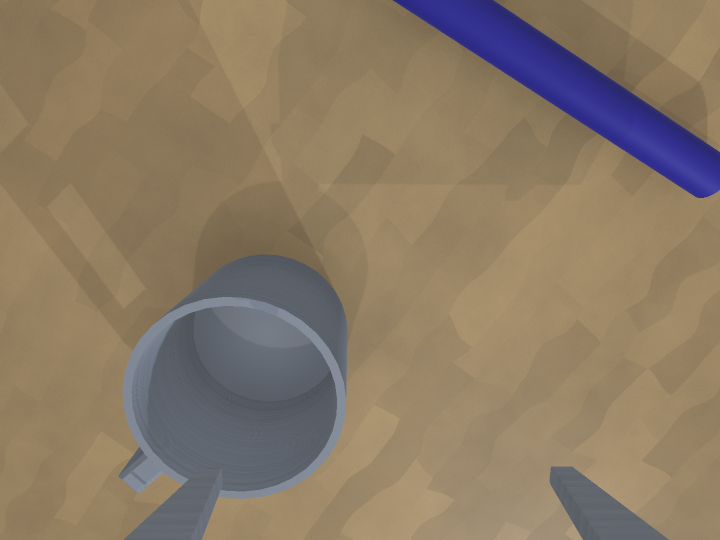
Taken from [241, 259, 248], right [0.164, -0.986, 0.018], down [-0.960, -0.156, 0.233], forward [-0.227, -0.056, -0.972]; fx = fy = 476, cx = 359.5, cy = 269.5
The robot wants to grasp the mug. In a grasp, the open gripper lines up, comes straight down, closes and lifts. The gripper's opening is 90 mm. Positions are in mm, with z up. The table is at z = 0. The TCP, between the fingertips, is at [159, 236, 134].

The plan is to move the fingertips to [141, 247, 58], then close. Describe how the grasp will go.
It's held firmly, and lifts cleanly.

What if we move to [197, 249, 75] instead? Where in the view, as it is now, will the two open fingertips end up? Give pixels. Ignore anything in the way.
[237, 281] and [477, 281]

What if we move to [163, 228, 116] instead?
[265, 429] and [556, 428]

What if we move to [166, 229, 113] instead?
[264, 415] and [551, 414]

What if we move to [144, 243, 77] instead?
[237, 411] and [464, 410]

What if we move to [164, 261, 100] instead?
[175, 388] and [442, 387]

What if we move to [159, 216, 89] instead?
[308, 402] and [552, 402]

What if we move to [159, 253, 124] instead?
[172, 444] and [479, 443]
